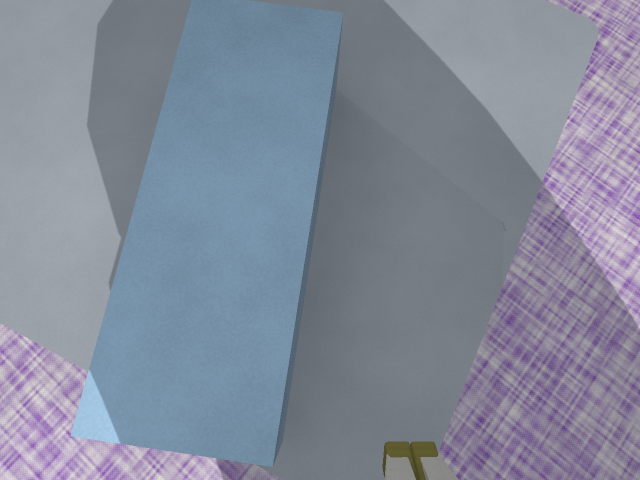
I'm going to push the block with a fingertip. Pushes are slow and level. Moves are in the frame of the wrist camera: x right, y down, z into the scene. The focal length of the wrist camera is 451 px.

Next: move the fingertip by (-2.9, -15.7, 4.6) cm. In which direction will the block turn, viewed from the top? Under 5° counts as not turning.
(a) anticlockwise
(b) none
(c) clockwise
a
